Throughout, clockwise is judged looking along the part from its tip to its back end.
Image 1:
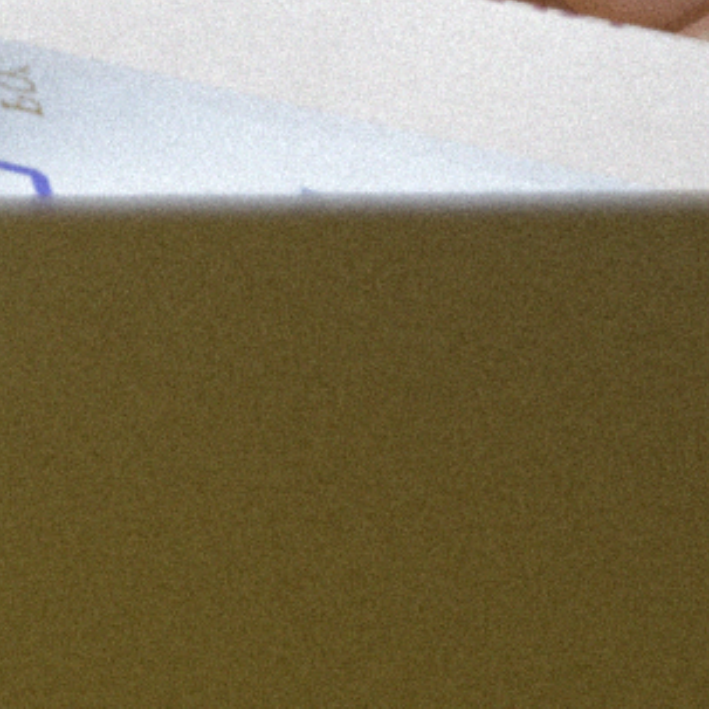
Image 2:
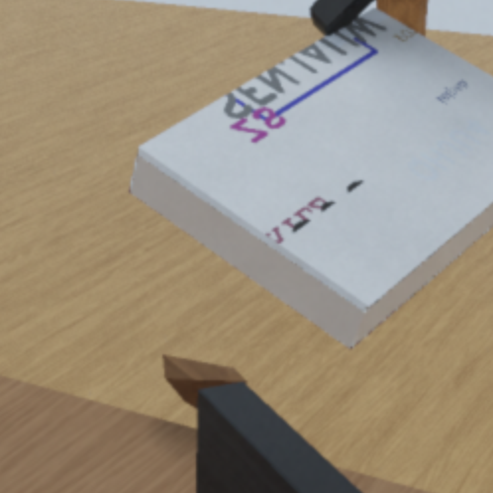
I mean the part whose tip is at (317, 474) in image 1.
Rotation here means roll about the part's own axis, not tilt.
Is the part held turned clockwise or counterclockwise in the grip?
Counterclockwise
